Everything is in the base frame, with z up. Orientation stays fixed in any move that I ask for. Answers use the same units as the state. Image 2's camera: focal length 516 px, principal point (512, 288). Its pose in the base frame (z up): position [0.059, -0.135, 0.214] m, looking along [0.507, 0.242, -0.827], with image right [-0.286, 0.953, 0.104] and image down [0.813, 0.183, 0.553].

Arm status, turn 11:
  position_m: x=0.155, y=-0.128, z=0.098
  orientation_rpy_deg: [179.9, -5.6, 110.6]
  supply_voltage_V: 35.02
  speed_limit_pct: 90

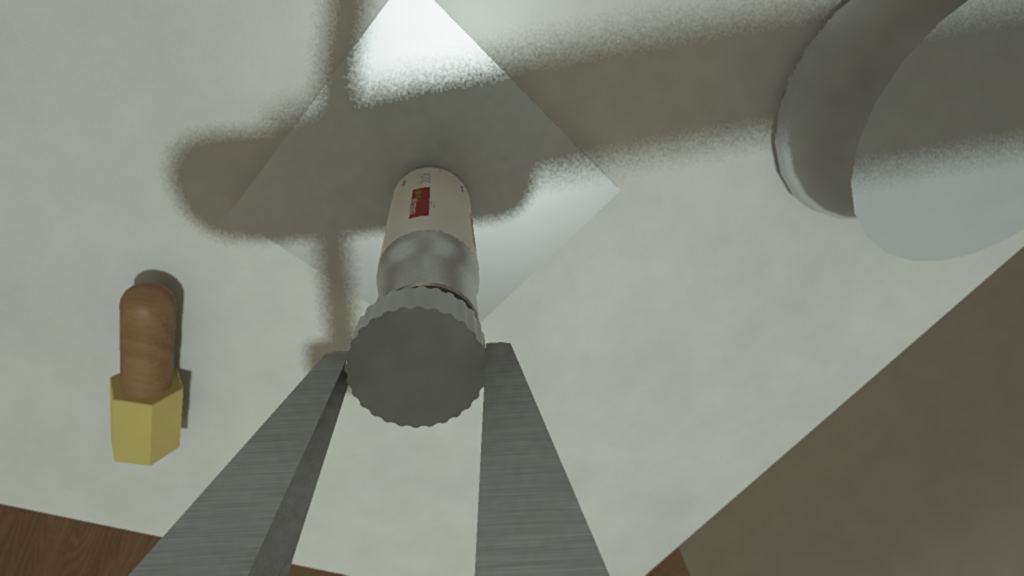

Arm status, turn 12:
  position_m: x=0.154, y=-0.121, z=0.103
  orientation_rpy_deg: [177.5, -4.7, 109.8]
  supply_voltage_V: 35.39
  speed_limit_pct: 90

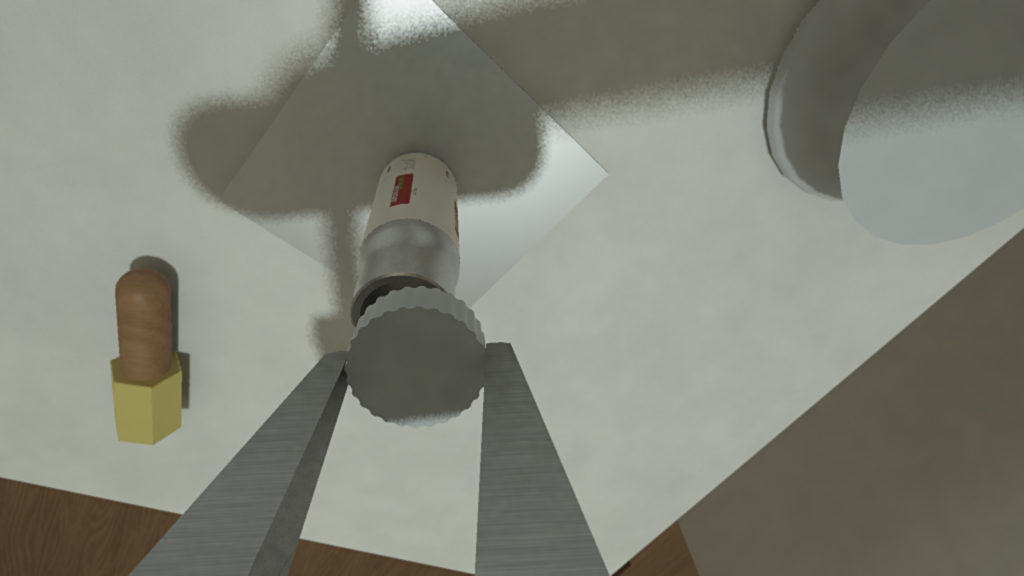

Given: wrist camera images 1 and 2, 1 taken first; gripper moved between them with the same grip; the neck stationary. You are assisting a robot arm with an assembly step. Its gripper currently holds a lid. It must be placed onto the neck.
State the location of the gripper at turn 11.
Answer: x=0.155, y=-0.128, z=0.098
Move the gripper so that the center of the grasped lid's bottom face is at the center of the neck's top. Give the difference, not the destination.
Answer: x=0.001, y=-0.005, z=-0.014
